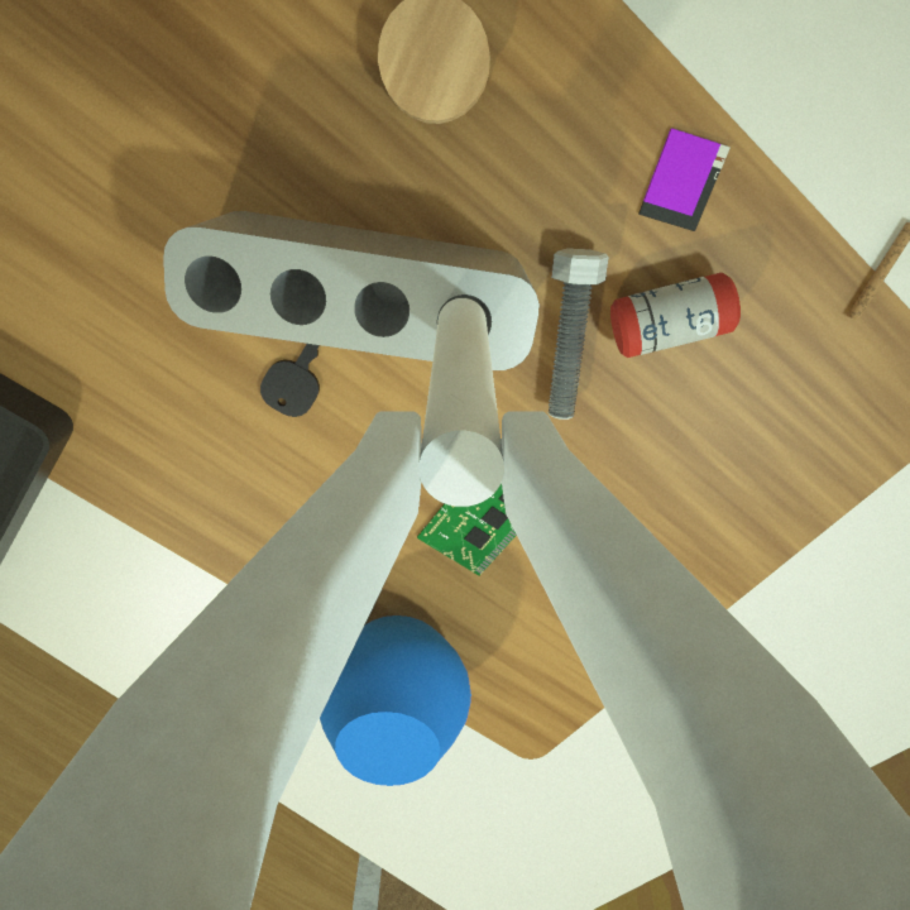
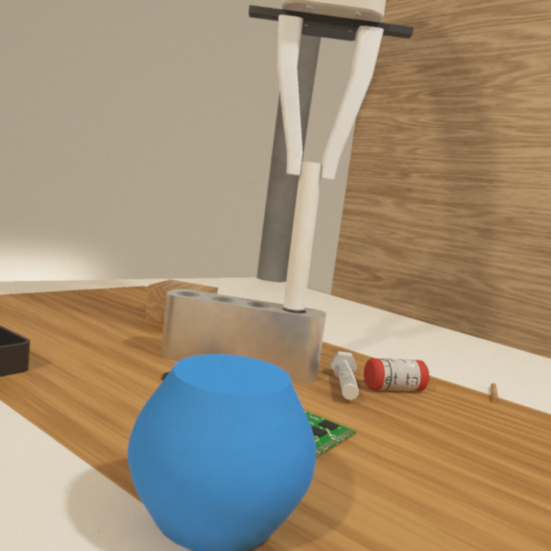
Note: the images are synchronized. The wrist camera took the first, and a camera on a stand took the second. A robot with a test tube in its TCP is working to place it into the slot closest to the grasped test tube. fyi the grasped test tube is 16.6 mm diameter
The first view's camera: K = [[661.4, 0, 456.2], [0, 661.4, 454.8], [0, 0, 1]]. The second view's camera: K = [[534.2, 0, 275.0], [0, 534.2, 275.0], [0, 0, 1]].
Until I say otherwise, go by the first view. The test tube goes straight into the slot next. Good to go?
Yes. It's lined up and straight, so push it straight in.
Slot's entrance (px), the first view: [464, 322]
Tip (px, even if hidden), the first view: [462, 321]
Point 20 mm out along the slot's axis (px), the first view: [465, 338]
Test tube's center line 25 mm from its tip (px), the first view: [462, 341]
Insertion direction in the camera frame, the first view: [0.00, -0.44, 0.90]
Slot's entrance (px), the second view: [294, 310]
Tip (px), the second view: [293, 308]
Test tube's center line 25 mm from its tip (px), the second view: [297, 277]
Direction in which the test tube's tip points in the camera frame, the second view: [-0.12, 0.98, 0.15]
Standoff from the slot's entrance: 1.4 mm
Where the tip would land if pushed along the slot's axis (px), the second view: [293, 310]
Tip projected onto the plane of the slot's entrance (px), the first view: [462, 320]
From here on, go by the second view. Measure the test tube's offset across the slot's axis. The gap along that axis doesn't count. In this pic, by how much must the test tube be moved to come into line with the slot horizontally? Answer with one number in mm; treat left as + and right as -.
-0.8 mm
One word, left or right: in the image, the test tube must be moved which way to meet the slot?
right
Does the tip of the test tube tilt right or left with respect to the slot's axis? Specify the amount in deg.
0°
